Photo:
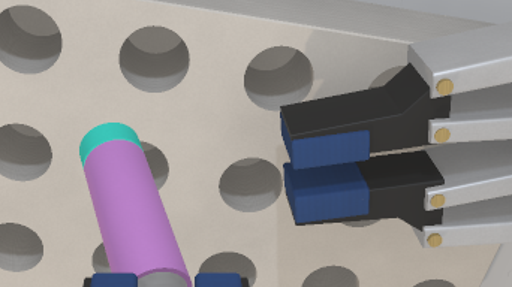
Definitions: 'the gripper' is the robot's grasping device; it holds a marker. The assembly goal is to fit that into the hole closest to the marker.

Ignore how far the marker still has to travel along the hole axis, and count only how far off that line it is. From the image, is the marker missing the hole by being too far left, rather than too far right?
Yes

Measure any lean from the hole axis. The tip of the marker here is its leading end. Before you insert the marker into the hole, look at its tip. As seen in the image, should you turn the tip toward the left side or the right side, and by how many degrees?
The right side, 14.5 degrees

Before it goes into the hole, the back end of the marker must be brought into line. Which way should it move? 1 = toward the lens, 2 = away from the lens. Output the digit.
1

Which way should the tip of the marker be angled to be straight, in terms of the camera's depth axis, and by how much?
Away from the camera, 7.0°

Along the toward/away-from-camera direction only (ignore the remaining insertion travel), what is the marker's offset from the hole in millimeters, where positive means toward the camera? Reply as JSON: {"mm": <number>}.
{"mm": -8}

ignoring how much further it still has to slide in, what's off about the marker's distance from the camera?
it's too far

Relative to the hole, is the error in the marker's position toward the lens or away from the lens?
Away from the lens
